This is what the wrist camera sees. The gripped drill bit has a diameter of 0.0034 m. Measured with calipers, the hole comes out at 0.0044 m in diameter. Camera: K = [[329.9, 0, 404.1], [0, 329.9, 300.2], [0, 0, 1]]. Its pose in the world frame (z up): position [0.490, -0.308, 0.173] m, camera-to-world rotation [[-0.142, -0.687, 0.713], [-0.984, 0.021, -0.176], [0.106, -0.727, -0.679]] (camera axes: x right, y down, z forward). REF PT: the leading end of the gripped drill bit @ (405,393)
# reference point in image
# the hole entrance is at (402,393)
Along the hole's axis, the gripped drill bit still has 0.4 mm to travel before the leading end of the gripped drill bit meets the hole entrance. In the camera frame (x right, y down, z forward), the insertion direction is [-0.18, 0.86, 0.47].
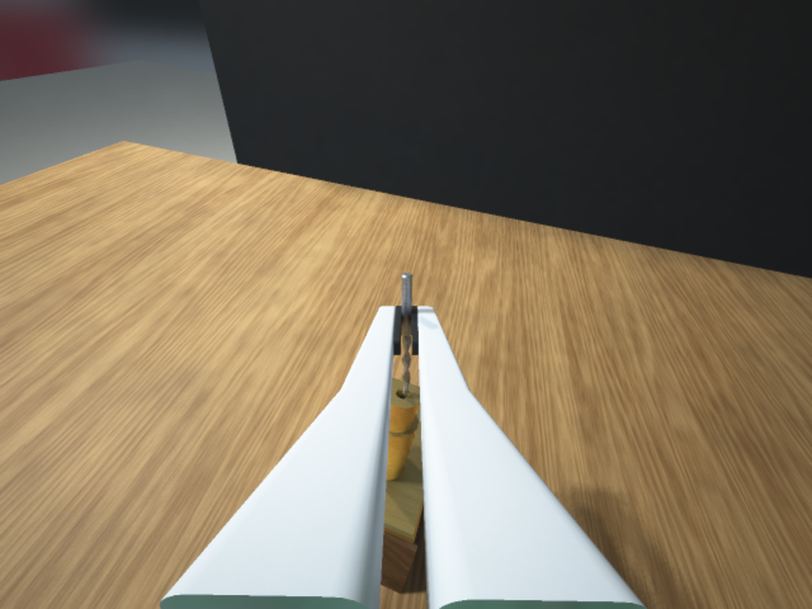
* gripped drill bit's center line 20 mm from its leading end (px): (406,351)
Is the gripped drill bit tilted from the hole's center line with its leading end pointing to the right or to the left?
right
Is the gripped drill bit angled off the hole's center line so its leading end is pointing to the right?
yes
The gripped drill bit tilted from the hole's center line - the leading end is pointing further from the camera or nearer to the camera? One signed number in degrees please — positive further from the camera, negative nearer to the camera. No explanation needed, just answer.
+2
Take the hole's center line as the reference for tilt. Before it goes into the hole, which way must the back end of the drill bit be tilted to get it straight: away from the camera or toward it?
The back end must be tilted 2° away from the camera.
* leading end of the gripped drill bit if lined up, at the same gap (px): (402,392)
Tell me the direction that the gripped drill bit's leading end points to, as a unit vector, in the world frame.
[-0.26, -0.06, -0.96]
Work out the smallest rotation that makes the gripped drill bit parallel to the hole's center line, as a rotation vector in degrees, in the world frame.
[10, -2, -2]
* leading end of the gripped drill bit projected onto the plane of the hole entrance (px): (405,394)
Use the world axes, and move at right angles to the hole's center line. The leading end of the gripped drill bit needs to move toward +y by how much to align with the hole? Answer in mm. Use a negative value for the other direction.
+1
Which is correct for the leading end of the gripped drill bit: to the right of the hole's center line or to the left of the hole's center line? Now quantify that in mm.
1 mm right
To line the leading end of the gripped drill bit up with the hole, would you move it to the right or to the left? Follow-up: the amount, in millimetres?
1 mm left
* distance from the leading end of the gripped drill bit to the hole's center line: 1 mm
